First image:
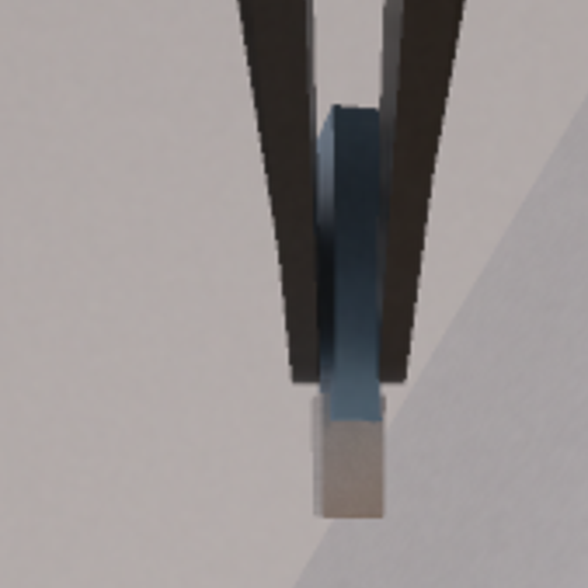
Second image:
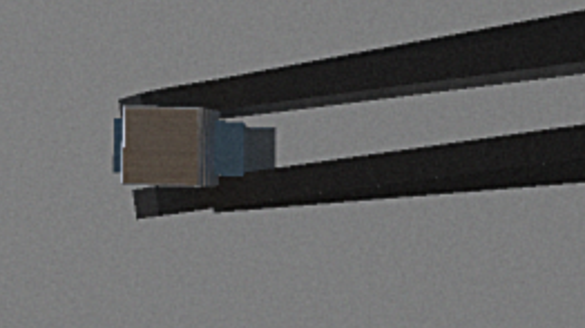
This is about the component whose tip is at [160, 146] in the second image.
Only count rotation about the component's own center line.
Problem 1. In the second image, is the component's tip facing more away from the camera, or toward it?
toward
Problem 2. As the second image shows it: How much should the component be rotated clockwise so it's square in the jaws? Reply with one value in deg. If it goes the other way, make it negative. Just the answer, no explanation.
-10
